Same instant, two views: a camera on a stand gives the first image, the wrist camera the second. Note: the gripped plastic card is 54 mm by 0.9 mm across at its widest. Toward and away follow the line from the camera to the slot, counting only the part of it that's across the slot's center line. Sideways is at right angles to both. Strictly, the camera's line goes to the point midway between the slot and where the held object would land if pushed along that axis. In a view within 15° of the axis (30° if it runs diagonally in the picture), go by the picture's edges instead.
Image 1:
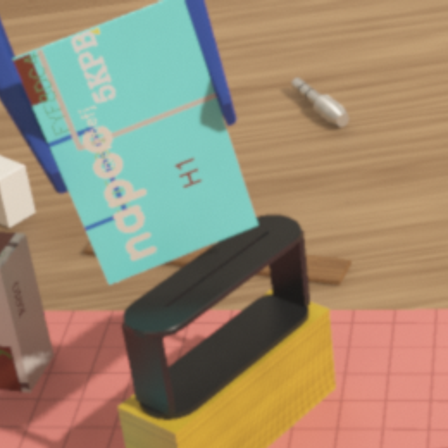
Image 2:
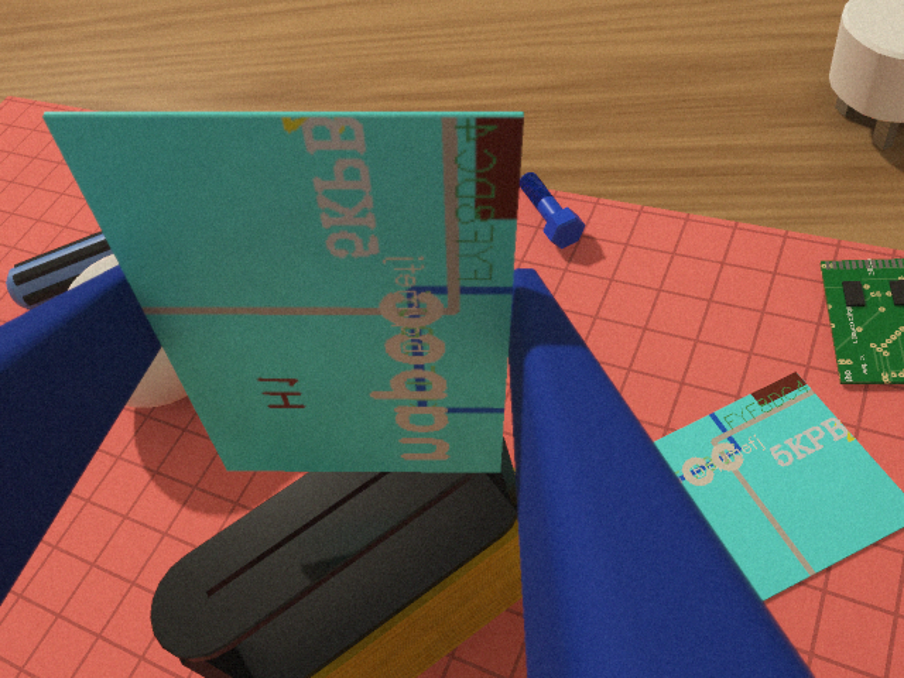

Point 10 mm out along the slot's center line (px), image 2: (305, 495)
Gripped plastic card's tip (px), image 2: (363, 470)
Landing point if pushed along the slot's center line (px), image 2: (378, 493)

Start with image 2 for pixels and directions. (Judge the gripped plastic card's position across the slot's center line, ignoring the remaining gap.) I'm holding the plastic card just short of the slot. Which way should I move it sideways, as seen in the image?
Left.

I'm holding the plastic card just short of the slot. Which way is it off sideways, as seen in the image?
Right.

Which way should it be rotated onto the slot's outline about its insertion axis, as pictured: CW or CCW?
CCW

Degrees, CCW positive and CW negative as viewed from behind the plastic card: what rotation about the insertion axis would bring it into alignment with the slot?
34°
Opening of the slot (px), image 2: (322, 515)
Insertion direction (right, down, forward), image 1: [0.07, 0.77, 0.63]
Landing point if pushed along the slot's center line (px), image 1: (188, 281)
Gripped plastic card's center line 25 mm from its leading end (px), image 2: (348, 403)
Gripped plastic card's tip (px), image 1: (183, 254)
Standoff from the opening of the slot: 11.0 mm
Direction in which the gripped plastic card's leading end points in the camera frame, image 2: [0.01, 0.59, 0.81]
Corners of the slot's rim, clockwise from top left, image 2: (209, 589), (424, 441), (428, 446), (212, 594)
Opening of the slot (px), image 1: (218, 268)
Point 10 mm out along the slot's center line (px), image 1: (215, 243)
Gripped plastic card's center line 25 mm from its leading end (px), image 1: (160, 193)

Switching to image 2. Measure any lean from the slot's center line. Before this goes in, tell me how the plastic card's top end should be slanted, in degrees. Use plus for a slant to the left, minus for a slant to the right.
+8°

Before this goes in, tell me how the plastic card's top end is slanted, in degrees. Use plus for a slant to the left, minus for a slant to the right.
-8°
